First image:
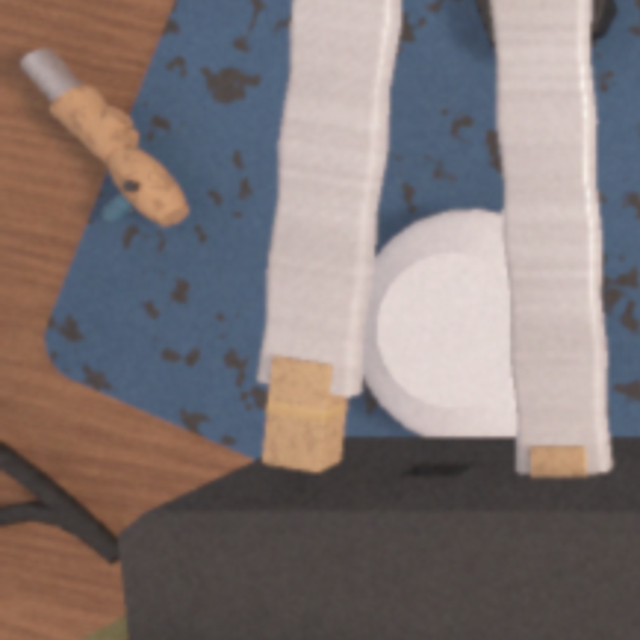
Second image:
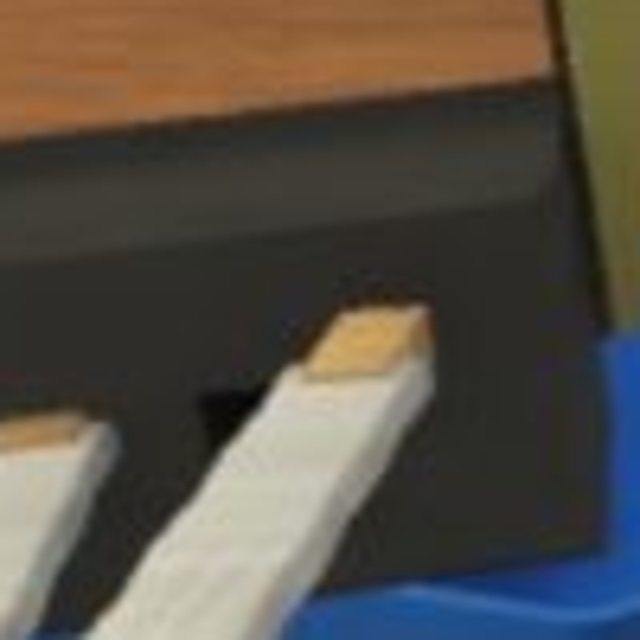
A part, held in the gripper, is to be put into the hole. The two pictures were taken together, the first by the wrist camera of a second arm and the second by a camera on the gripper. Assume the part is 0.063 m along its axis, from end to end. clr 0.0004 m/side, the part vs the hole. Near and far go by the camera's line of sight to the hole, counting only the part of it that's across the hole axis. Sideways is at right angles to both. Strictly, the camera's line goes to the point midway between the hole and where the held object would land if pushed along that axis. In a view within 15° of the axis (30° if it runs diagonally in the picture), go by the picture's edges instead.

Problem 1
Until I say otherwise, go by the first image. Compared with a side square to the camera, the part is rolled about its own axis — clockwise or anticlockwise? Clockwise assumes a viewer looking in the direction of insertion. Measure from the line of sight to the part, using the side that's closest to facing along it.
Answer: clockwise

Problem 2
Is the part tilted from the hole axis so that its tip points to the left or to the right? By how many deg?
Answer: left, 9°

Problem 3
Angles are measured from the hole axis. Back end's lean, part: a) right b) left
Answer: a
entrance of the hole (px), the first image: (434, 469)
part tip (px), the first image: (301, 462)
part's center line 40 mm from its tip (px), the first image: (341, 68)
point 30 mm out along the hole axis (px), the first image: (416, 189)
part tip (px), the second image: (390, 336)
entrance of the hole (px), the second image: (251, 422)
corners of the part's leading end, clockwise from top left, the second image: (344, 311), (426, 306), (435, 361), (353, 366)
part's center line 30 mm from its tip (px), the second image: (253, 536)
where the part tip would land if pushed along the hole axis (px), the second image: (393, 323)
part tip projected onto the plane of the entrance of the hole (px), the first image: (303, 486)

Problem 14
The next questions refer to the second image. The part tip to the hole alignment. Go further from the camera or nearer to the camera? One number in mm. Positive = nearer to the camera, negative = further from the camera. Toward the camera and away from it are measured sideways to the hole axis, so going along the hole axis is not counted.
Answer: -10.0

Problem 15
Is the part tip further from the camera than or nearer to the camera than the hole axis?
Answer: nearer

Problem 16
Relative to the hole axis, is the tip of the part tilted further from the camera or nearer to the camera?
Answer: nearer

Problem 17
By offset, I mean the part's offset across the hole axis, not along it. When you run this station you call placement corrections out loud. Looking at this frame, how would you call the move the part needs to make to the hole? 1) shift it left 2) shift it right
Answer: 1

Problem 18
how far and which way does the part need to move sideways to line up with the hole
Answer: 7.2 mm left
